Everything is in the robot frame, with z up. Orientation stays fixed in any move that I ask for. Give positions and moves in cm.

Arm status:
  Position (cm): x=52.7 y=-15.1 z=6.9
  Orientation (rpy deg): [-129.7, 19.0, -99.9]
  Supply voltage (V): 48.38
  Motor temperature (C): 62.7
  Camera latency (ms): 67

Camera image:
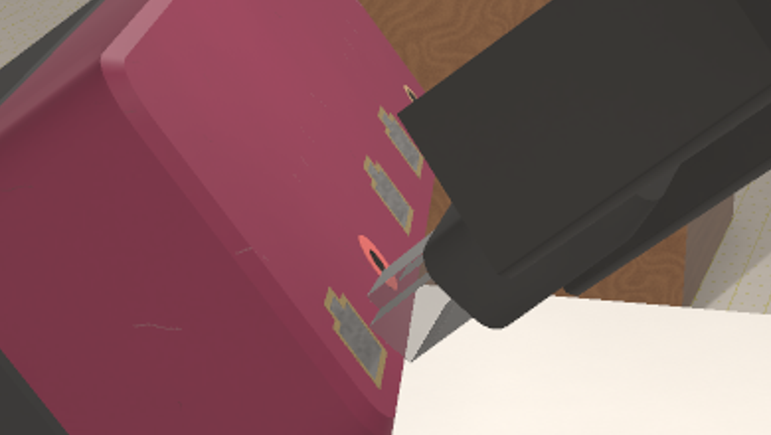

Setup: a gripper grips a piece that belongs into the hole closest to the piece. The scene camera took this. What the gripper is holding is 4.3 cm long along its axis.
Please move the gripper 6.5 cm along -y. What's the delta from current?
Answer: x=0.0 y=-6.5 z=0.0
